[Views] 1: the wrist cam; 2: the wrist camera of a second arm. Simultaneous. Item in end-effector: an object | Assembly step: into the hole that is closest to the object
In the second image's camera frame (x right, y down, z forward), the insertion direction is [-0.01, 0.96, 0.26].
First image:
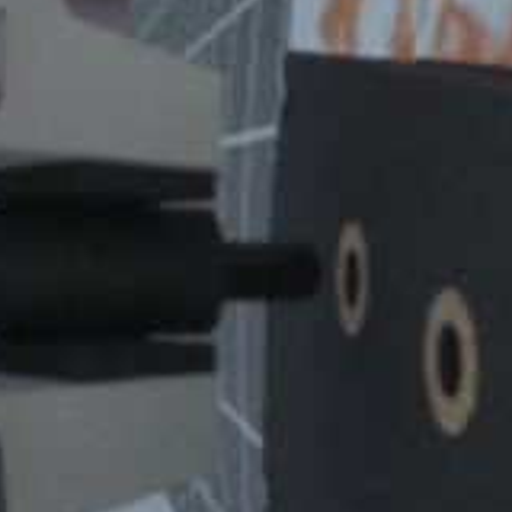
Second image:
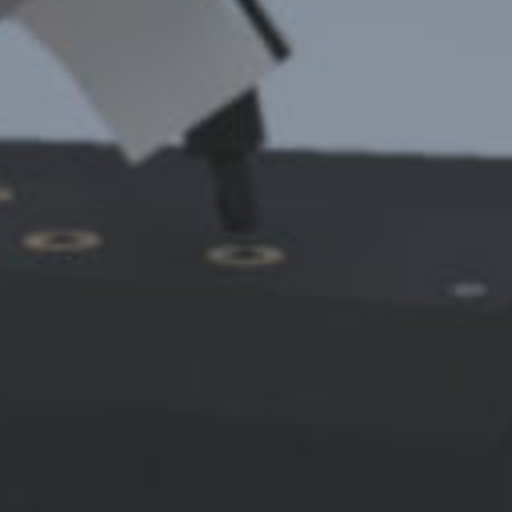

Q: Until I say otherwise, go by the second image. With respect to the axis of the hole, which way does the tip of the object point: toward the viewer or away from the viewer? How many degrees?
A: toward, 2 deg
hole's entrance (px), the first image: (351, 278)
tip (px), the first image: (313, 271)
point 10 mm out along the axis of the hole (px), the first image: (249, 277)
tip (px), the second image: (242, 228)
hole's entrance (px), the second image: (245, 255)
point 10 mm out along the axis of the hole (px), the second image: (245, 183)
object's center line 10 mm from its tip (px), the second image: (228, 157)
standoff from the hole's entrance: 3.8 mm
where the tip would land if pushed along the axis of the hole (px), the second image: (242, 256)
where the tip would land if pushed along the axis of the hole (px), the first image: (352, 272)
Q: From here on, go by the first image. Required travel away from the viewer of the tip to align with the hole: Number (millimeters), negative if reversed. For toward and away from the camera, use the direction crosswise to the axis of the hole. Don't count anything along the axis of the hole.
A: 0.3
